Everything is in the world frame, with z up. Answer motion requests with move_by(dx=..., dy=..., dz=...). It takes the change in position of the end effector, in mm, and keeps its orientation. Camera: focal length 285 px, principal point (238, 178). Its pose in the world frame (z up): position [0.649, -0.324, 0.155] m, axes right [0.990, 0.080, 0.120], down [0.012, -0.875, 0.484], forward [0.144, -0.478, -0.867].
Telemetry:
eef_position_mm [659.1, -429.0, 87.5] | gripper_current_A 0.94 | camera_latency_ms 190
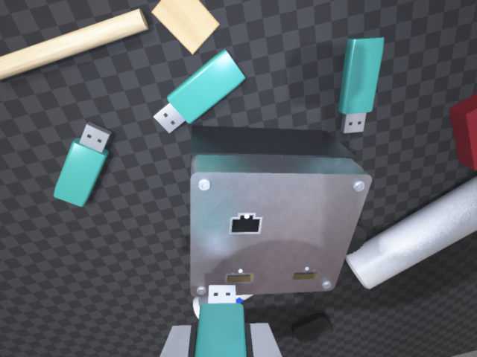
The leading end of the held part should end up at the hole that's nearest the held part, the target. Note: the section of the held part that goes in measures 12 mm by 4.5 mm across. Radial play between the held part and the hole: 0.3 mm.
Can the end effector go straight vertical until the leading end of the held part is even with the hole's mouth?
move_by(dx=0.0, dy=0.0, dz=-10.7)
